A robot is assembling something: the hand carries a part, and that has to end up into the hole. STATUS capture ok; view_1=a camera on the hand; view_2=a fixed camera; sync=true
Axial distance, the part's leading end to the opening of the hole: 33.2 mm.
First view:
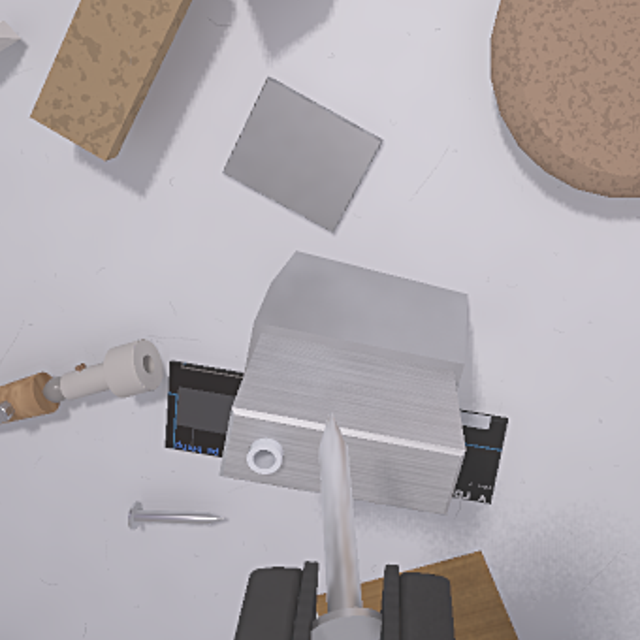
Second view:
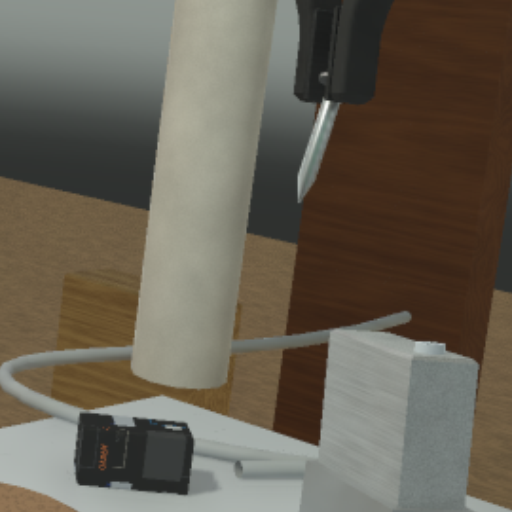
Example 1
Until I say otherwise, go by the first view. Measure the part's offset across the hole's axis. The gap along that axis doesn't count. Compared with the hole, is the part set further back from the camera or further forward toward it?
Further forward
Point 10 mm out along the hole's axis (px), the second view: (434, 304)
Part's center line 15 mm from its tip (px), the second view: (315, 150)
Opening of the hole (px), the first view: (264, 459)
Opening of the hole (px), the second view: (430, 343)
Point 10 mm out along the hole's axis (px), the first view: (256, 488)
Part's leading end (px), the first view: (330, 414)
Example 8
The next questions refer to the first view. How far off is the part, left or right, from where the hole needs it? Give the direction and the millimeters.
10.2 mm right
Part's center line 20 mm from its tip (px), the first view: (338, 525)
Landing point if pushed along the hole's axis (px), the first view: (344, 327)
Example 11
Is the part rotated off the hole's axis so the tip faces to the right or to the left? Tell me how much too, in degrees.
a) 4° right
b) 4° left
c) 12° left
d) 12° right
c
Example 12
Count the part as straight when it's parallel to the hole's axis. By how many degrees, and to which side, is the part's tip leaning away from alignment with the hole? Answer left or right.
12 degrees, left
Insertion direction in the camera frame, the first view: [-0.05, -0.30, 0.95]
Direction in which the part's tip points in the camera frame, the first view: [-0.17, -0.60, 0.78]
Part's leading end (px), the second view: (298, 202)
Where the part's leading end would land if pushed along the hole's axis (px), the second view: (286, 329)
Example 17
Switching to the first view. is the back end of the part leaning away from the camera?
yes
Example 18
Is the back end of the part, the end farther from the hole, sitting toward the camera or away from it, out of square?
Away from it
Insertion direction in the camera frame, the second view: [-0.08, 1.00, 0.04]
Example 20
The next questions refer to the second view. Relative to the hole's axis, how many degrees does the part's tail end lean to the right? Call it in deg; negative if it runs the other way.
11
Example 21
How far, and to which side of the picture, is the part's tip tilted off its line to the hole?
11° to the left
